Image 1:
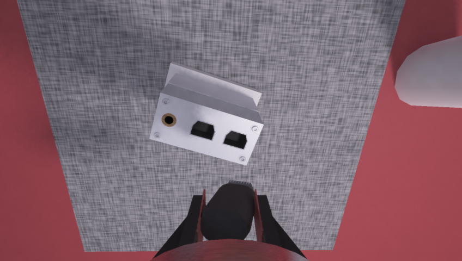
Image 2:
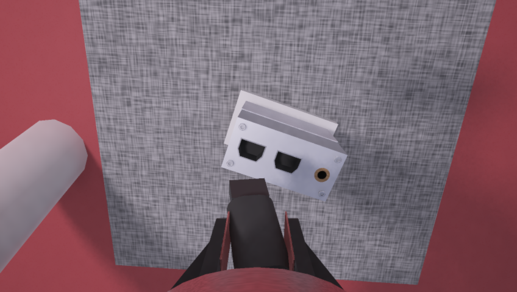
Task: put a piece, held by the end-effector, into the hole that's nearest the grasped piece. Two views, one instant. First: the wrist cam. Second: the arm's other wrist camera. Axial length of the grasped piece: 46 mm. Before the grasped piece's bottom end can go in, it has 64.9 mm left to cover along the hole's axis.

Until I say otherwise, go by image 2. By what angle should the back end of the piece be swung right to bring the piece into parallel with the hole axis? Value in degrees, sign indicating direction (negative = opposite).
-16
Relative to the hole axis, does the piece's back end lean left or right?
right
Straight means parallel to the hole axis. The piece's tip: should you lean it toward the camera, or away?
away
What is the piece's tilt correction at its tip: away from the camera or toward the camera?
The tip needs 17° away from the camera.
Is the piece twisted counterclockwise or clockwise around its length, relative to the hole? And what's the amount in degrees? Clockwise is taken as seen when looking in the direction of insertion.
15° counterclockwise
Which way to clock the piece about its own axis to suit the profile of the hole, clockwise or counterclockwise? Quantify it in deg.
15° clockwise
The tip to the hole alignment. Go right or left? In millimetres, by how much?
1.6 mm left
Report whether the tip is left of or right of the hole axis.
right
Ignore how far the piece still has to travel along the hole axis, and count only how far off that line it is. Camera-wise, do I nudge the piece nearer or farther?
farther
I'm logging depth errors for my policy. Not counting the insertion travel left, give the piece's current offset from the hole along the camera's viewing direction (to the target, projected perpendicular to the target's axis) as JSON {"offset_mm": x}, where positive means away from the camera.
{"offset_mm": -2.7}
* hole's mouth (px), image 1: [236, 139]
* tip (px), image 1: [239, 191]
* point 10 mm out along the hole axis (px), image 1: [236, 145]
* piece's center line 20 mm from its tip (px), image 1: [233, 203]
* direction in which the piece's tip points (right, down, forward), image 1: [0.18, -0.07, 0.98]
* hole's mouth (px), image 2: [250, 150]
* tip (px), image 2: [246, 187]
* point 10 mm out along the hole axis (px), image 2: [249, 155]
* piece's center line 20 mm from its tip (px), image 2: [252, 219]
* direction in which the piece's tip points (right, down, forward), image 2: [-0.18, -0.60, 0.78]
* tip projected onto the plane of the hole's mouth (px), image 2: [253, 147]
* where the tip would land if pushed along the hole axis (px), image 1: [233, 142]
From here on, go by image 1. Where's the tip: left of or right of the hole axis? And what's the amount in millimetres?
2.4 mm left
